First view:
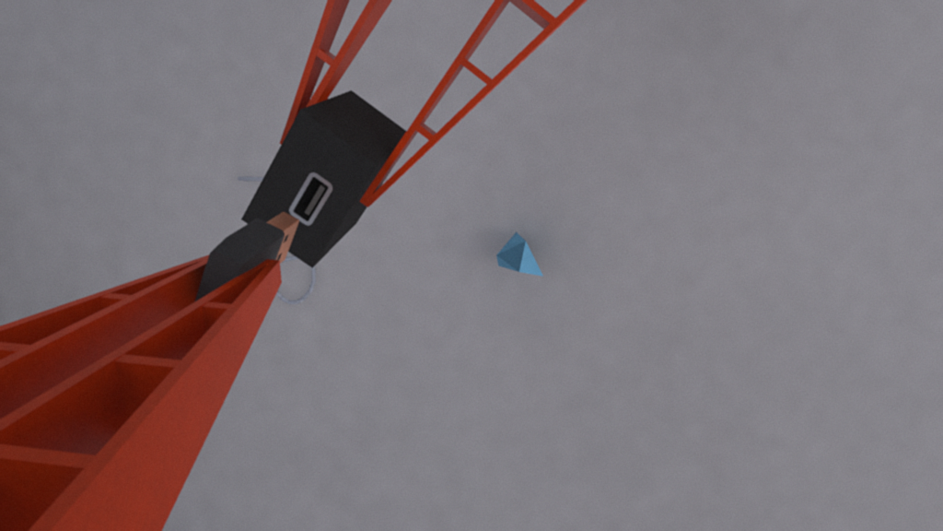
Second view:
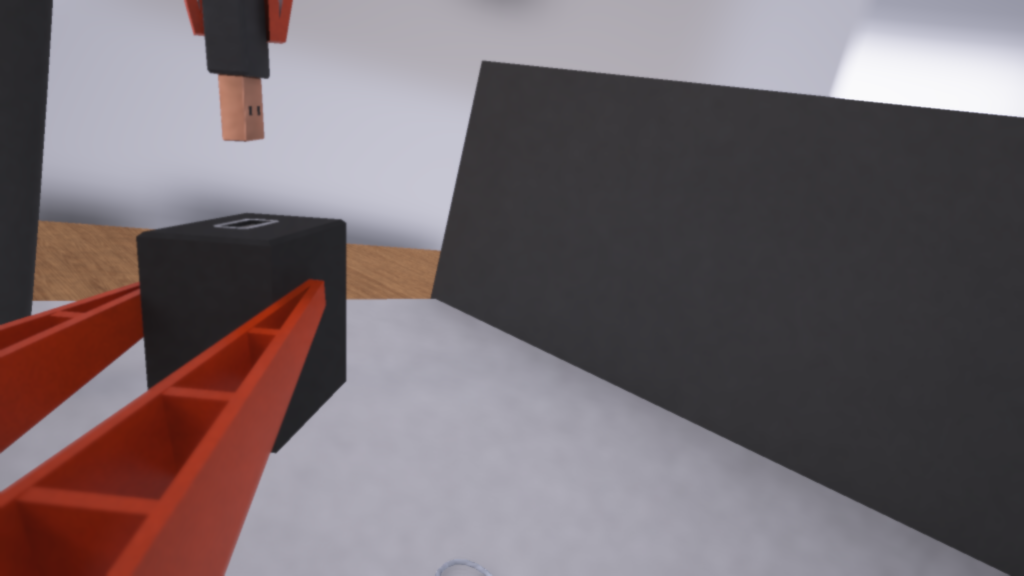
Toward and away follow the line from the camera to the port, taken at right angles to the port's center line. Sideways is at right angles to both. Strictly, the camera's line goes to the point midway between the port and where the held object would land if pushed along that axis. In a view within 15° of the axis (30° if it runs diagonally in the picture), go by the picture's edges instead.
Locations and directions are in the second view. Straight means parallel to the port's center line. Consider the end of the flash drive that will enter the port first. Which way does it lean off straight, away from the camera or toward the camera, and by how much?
Away from the camera, 3°

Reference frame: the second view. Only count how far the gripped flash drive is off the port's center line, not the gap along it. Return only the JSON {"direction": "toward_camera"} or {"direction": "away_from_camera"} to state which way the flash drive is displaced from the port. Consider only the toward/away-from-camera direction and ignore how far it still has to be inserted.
{"direction": "away_from_camera"}
